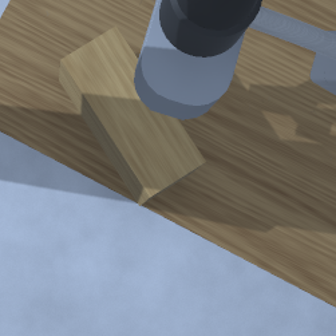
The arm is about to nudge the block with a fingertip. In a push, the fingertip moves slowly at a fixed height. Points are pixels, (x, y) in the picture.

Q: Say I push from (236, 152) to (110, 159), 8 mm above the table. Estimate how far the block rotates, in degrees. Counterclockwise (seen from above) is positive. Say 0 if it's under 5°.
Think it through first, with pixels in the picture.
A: In the picture, it goes mostly left.
The center of mass is at (128, 118). Projected to the push's height, it's at (124, 125).
The push's line passes below the center of mass.
Pushing left, below the center of mass, turns it clockwise.
Answer: -44
